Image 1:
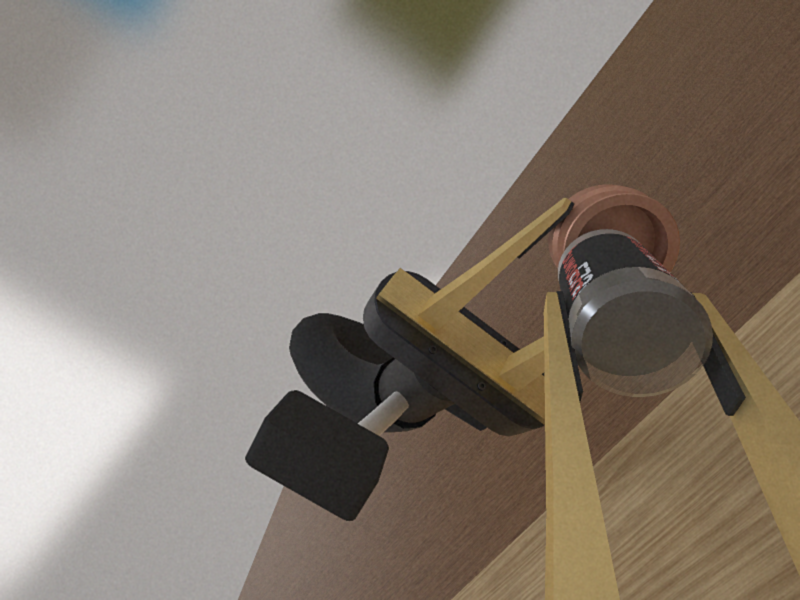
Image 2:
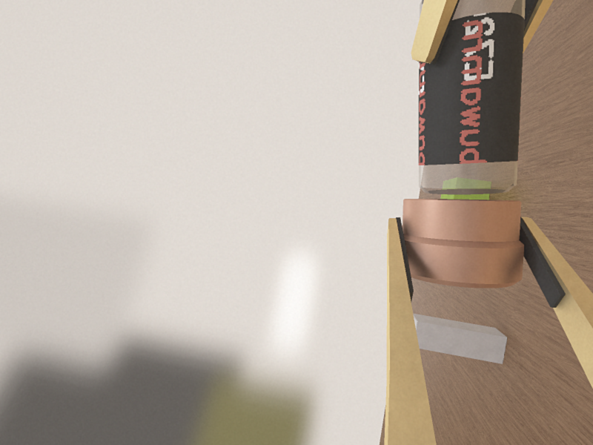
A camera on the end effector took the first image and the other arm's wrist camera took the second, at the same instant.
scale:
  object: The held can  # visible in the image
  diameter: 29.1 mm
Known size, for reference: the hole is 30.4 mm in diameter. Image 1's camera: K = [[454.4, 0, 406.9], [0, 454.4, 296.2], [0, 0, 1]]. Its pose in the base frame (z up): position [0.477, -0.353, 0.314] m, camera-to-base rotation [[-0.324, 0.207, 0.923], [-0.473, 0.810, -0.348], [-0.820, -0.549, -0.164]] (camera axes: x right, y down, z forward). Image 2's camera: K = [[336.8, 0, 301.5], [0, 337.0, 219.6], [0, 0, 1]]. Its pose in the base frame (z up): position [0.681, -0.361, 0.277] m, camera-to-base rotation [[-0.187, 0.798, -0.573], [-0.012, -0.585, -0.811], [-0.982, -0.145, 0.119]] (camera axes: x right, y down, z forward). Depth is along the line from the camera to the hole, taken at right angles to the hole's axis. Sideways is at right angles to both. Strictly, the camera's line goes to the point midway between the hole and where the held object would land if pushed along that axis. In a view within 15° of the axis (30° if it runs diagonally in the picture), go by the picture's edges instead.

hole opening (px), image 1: (620, 249)
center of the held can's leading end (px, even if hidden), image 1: (601, 269)
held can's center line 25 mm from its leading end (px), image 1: (613, 292)
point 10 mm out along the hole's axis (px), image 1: (629, 255)
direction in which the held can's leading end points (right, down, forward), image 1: [0.25, -0.33, 0.91]
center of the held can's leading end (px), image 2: (464, 191)
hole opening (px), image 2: (458, 199)
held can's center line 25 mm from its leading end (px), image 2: (466, 113)
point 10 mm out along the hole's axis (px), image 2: (459, 171)
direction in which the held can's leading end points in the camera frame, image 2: [0.05, 0.99, 0.15]
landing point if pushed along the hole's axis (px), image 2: (464, 199)
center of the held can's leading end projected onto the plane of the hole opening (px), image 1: (599, 268)

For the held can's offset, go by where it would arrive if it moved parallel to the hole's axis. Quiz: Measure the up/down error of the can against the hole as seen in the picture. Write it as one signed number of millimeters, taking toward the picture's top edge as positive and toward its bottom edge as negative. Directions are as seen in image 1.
-6.8 mm

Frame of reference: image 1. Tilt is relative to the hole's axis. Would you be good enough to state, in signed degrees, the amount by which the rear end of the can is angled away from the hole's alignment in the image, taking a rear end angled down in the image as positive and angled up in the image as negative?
+3°

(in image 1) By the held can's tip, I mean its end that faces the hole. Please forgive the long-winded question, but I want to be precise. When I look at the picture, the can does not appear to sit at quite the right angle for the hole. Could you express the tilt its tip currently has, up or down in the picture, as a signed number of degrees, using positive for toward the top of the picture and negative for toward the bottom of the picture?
+3°

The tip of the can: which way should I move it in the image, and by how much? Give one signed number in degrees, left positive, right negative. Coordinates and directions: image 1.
6°

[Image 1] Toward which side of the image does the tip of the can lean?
Right
